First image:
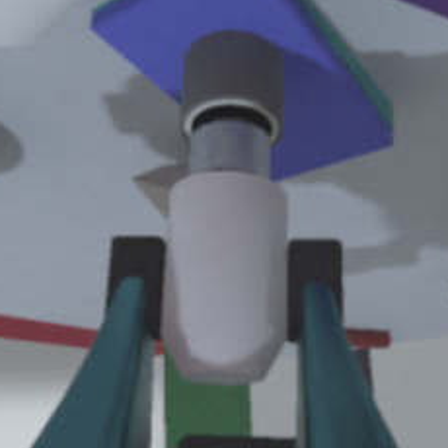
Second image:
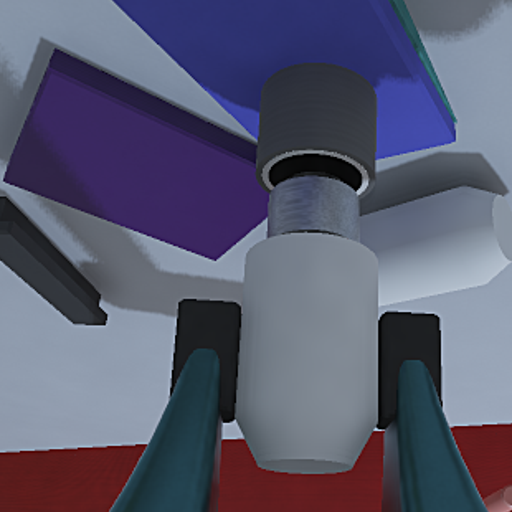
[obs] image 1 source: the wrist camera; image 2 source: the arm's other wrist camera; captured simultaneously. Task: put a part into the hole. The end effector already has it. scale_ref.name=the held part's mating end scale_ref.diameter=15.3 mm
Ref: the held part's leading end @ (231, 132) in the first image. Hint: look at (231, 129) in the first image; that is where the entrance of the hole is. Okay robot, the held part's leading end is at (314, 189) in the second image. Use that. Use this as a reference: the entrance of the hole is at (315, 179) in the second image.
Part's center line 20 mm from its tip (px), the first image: (228, 229)
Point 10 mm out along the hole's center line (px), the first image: (230, 174)
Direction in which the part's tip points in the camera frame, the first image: [0.02, -0.96, 0.29]
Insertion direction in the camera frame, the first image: [0.01, -0.94, 0.34]
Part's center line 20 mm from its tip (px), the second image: (310, 298)
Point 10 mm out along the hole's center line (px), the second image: (313, 233)
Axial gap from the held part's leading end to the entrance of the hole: 1.4 mm
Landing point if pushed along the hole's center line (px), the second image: (315, 181)
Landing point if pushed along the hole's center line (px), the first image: (231, 126)

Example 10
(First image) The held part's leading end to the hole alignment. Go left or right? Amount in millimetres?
0.0 mm

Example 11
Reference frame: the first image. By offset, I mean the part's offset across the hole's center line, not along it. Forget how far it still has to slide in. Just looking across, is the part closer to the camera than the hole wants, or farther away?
closer

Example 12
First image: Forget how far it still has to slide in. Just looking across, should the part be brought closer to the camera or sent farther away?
farther away

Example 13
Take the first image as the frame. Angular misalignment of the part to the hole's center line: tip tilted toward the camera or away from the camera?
Toward

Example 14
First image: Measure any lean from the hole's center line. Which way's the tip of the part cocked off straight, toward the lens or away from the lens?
Toward
